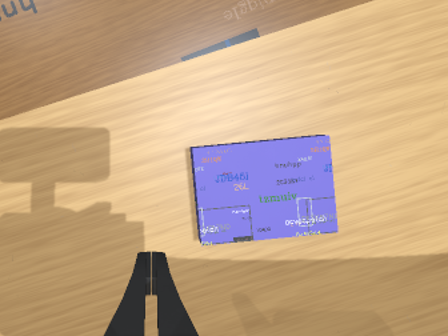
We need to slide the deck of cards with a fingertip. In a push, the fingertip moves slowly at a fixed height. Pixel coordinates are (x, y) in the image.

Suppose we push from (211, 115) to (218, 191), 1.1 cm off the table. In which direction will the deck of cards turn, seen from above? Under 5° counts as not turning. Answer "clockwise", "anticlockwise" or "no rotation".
anticlockwise
